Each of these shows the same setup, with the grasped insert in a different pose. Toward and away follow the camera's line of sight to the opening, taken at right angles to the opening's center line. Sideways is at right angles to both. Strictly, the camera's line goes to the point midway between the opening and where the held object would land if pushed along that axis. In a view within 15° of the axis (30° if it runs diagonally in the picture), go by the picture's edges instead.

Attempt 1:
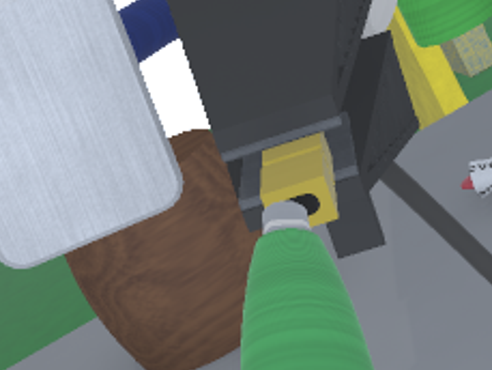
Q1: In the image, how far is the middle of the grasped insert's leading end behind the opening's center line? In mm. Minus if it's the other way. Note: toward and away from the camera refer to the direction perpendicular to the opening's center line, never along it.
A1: -7

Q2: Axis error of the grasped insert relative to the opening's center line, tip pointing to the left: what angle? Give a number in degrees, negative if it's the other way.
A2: 3

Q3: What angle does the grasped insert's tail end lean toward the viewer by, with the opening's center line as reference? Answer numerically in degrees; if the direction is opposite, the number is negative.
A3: -1
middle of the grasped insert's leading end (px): (283, 208)
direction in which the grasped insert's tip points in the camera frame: [-0.06, -0.33, 0.94]

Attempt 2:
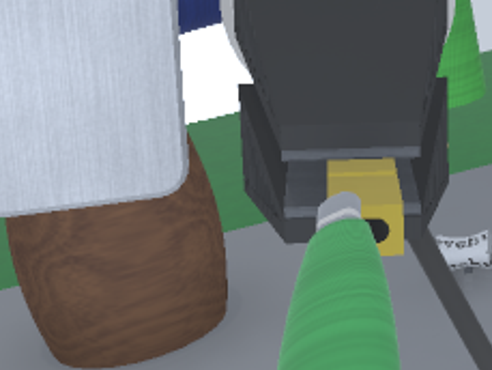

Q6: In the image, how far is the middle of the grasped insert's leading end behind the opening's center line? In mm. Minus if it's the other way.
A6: -5

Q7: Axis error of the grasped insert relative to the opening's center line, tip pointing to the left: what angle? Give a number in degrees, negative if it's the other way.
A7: -2

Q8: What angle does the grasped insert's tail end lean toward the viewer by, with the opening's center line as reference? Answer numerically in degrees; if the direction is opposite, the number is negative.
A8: -4
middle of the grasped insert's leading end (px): (339, 200)
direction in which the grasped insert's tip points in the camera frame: [0.05, -0.35, 0.94]

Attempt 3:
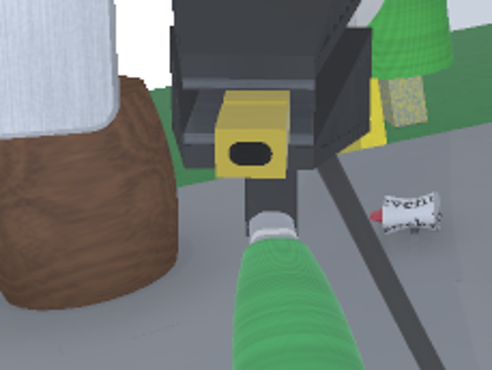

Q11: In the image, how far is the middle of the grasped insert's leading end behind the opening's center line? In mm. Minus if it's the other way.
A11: 3

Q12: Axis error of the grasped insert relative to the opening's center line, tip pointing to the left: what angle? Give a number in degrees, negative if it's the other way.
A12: 7
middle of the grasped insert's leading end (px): (269, 218)
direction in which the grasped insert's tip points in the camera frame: [-0.09, -0.31, 0.95]

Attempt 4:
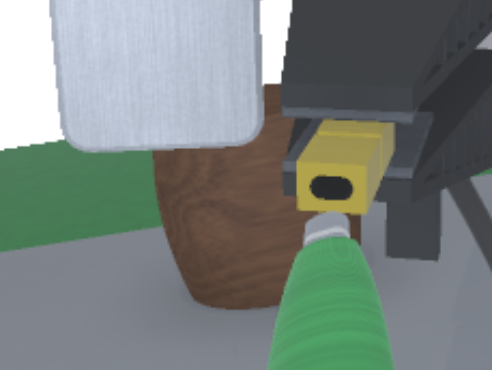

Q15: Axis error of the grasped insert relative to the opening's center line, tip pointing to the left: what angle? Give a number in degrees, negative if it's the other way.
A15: 10

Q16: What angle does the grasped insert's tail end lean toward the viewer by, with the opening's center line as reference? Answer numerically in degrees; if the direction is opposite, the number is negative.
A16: 5
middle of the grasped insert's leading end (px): (326, 219)
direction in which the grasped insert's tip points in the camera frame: [0.02, -0.31, 0.95]

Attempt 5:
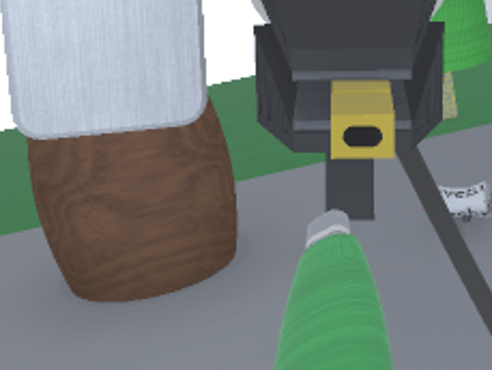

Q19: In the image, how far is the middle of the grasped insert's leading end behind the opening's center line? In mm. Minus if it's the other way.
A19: 0

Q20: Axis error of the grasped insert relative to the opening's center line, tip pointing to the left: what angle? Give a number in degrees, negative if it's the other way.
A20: 1

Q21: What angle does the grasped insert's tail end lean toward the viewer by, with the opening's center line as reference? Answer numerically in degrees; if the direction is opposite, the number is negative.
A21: 0
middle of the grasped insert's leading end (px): (327, 219)
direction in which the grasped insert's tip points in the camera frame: [0.02, -0.31, 0.95]

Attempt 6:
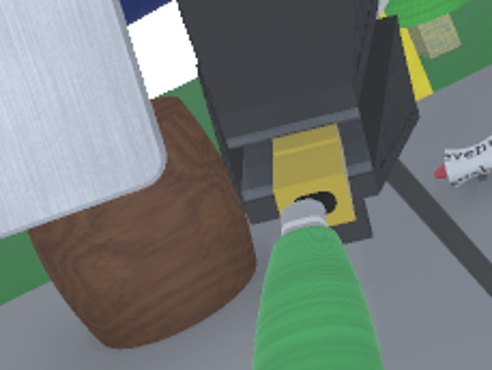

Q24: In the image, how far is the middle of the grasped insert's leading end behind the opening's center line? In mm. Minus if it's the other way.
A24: -3

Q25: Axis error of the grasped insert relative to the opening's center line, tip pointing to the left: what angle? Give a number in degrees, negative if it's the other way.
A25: 0

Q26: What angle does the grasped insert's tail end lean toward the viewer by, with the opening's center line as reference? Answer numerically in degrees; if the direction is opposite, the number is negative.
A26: 0
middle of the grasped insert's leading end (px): (302, 207)
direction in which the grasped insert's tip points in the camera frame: [-0.03, -0.34, 0.94]

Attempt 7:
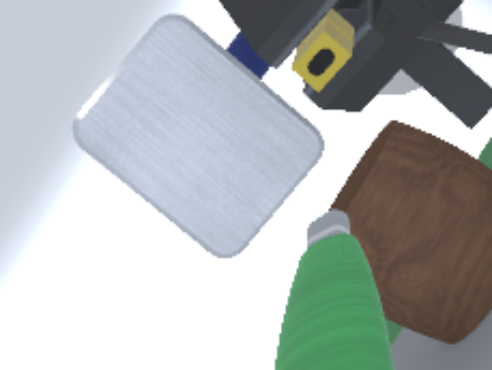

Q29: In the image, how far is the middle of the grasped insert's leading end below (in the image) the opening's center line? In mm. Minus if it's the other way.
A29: 3

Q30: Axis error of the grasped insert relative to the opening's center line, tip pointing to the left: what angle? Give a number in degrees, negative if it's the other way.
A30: 3

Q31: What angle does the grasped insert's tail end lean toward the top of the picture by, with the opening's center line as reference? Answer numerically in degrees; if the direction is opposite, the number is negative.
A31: -2
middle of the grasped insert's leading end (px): (328, 219)
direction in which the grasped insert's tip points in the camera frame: [0.02, -0.31, 0.95]

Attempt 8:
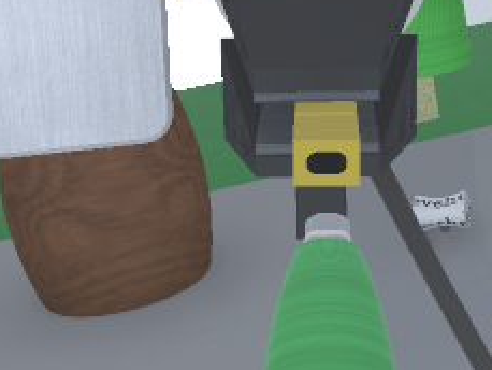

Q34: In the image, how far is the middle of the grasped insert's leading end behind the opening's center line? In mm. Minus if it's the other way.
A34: 0

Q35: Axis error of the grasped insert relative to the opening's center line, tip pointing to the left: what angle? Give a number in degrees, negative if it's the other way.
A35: 0

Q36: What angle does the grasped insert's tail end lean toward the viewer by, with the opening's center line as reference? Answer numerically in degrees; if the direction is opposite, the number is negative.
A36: 0
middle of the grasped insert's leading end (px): (327, 219)
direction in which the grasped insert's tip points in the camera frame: [0.02, -0.31, 0.95]
